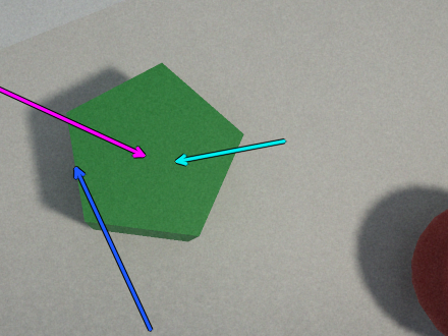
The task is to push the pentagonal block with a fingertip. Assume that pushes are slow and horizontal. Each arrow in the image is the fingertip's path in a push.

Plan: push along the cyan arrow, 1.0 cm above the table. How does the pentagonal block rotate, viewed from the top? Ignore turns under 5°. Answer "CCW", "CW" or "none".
none
